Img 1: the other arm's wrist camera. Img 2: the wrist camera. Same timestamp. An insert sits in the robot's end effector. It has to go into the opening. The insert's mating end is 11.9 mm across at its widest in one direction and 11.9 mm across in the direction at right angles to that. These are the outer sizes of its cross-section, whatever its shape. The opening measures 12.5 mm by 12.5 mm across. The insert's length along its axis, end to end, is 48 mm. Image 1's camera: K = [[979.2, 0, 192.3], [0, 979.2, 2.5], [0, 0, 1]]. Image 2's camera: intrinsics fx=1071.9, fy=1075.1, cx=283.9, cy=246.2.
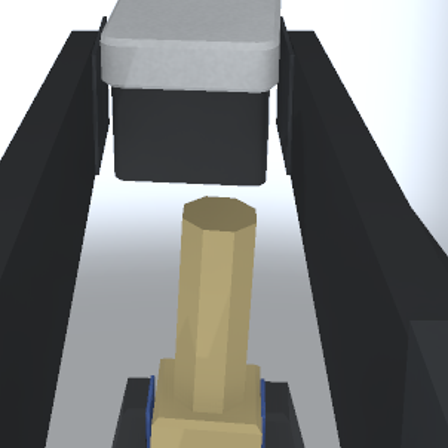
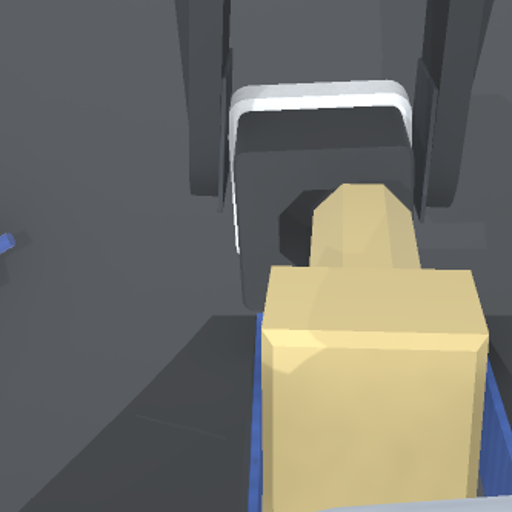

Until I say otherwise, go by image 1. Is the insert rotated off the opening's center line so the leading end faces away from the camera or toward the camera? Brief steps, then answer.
Leading end at [219, 213]
30 mm back along its center line: [209, 374]
If it were straight, that would be at [219, 364]
The difference has a component of 11.0 px toward the camera
At about 4.06 px/mm, that's 11.0 / 4.06 = 2.7 mm
Its tail end leans asin(2.7 / 30) = 5° that way, so its leading end points away from the camera
Answer: away
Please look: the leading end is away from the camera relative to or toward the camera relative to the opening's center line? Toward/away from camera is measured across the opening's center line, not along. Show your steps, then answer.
Image 1: leading end at [219, 213], opening at [195, 148]
Image 2: leading end at [361, 230], opening at [325, 232]
Let g be the gap along the axis, d the offset away from image 1's camera, and s the offset to the right in image 1
s ≈ 3.8 mm
In image 1 it looks 10.5 mm out along the axis: 0.88 g - 0.48 d + 0.01 s = 10.5
In image 2 it looks 0.0 mm out along the axis: 0.44 g + 0.89 d + 0.11 s = 0.0
Solving: g = 9.2 mm, d = -5.0 mm
Answer: toward
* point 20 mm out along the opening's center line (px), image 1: [196, 252]
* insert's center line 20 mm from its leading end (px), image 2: [364, 296]
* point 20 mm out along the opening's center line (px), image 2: [331, 308]
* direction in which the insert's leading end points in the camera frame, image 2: [0.05, -0.36, 0.93]
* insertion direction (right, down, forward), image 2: [0.00, -0.45, 0.89]
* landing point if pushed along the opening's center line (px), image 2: [357, 199]
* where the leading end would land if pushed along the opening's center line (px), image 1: [219, 163]
